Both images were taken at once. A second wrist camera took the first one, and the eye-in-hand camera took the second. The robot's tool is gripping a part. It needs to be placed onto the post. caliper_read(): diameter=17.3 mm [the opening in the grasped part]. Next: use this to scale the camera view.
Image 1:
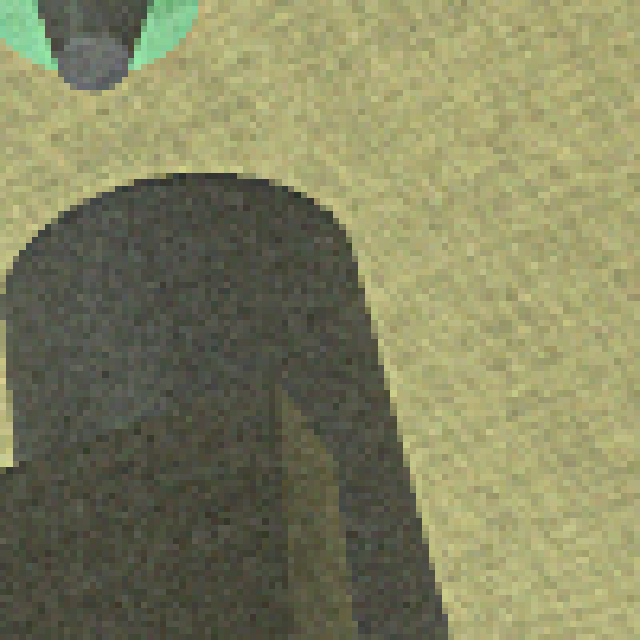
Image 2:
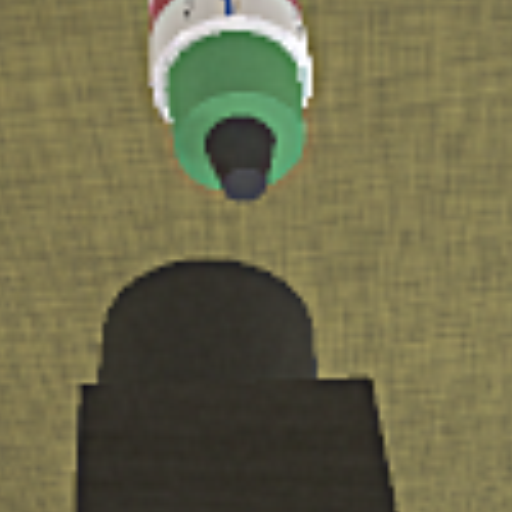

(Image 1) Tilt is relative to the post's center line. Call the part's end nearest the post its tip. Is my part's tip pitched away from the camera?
No.
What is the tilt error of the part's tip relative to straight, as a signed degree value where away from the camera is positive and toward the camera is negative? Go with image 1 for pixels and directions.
-3.6°
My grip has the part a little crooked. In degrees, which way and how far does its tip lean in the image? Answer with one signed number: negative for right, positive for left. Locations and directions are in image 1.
5.4°
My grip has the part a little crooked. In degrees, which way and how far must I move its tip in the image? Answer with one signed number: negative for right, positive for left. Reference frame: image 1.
-5.4°
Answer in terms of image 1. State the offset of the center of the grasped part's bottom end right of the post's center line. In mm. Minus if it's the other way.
5
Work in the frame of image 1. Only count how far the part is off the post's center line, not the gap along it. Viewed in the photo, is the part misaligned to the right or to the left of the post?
Right
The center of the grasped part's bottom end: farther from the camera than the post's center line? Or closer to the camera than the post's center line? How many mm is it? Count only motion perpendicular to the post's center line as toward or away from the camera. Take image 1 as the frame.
closer, 2 mm
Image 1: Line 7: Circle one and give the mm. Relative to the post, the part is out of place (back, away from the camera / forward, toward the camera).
Forward, toward the camera, 2 mm
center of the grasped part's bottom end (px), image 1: x=179, y=289
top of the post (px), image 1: x=93, y=63
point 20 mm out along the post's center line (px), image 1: x=95, y=298
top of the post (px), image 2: x=244, y=185
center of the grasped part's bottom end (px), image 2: x=208, y=337
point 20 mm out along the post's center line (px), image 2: x=260, y=328
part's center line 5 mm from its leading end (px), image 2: x=207, y=375
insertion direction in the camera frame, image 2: [-0.02, -0.70, 0.71]
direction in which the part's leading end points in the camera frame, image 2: [0.03, -0.63, 0.78]
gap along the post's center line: 21 mm
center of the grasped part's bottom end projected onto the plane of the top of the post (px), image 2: x=197, y=184
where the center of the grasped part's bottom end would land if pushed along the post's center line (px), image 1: x=166, y=38
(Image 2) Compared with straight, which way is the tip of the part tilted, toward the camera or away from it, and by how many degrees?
Away from the camera, 5.9°
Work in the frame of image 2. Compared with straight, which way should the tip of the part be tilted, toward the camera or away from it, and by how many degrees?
Toward the camera, 5.9°
